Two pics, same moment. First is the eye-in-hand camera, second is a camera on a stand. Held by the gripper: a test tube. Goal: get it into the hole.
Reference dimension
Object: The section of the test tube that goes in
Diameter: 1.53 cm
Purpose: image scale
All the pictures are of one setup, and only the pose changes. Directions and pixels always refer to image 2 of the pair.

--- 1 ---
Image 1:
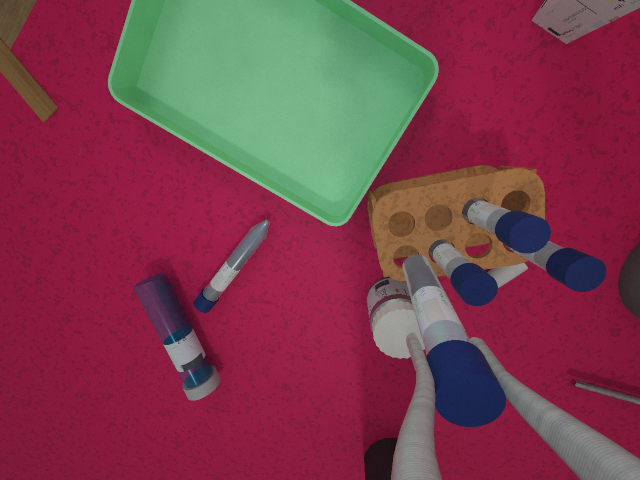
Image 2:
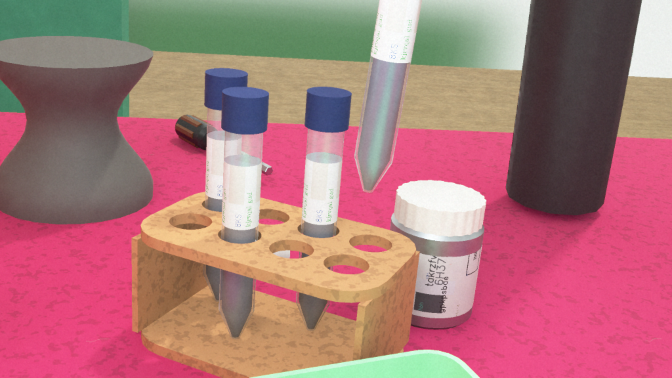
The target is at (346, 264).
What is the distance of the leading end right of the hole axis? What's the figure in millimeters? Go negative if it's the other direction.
+5.7

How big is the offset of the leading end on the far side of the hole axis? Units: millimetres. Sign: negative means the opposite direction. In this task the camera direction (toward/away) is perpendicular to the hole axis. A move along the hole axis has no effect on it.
+14.7

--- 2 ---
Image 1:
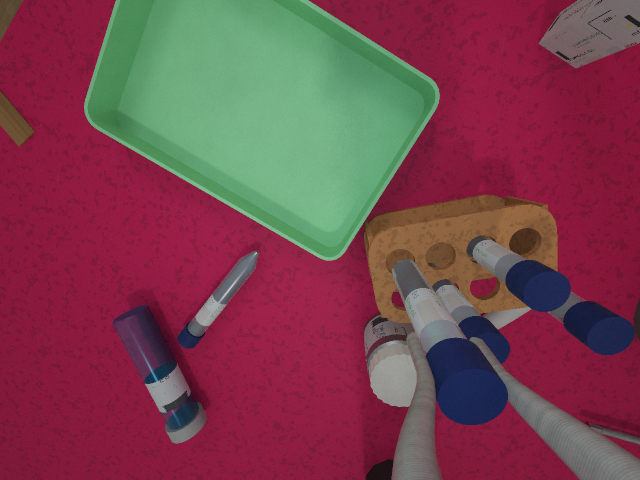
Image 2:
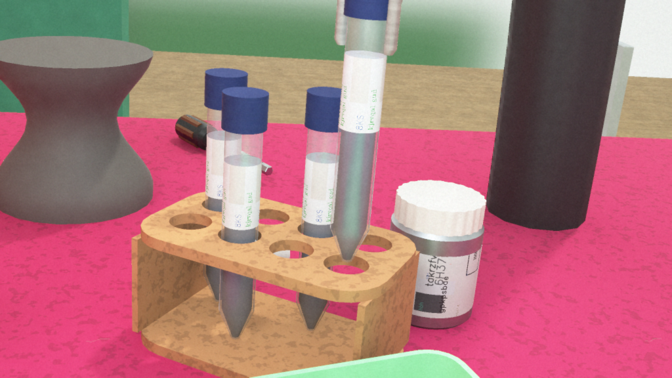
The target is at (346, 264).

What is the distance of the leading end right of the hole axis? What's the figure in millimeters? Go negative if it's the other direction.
0.0

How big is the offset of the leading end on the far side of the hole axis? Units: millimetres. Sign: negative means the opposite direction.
0.0

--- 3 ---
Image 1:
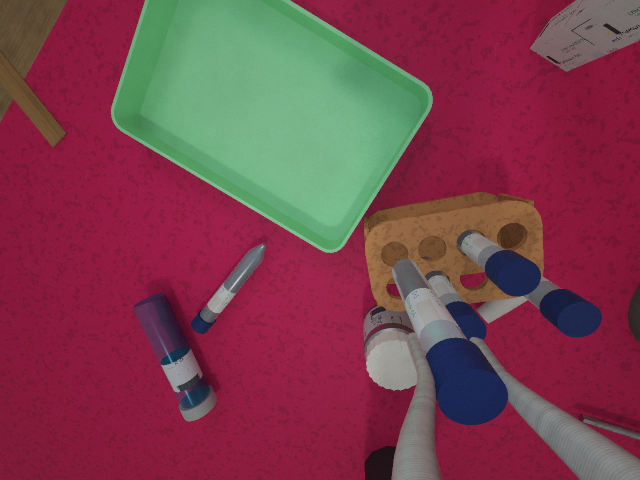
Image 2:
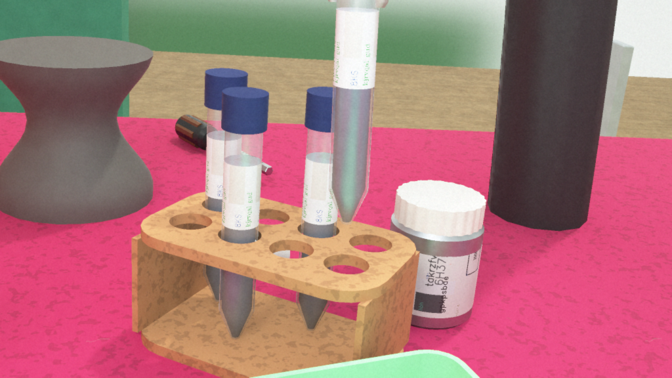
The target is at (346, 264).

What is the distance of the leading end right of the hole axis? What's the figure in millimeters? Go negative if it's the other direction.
-1.4

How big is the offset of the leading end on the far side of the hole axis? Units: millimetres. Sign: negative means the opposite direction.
+1.7

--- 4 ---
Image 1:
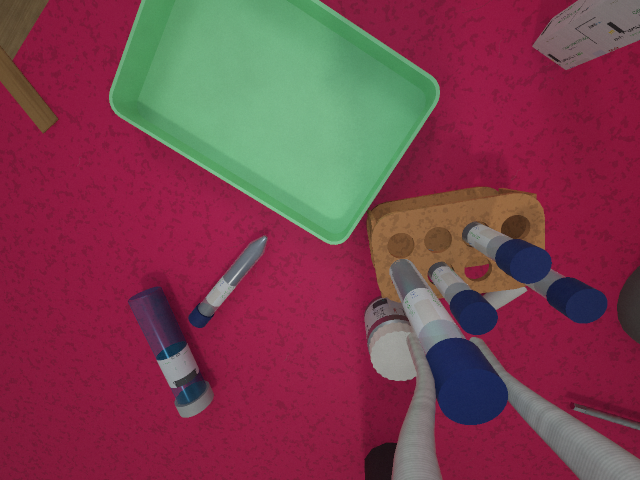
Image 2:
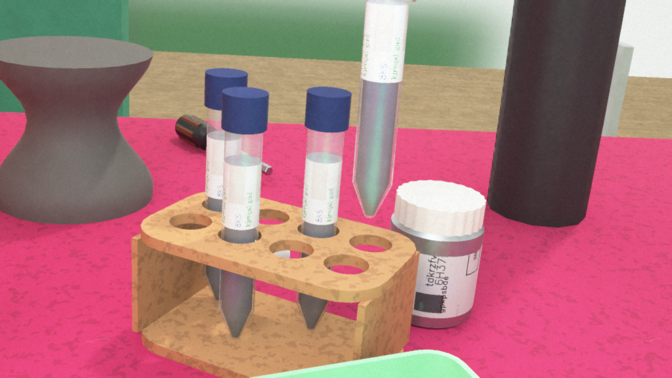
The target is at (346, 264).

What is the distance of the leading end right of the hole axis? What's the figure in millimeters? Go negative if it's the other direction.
+7.2

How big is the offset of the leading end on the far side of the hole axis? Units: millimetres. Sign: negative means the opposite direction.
+2.5
